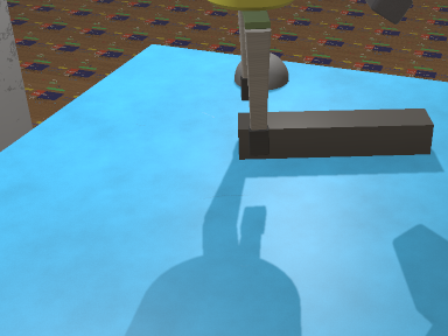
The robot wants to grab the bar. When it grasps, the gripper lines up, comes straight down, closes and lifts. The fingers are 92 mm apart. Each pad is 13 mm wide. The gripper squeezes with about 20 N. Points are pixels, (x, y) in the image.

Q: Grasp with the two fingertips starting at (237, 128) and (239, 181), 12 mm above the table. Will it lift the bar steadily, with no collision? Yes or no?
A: Yes
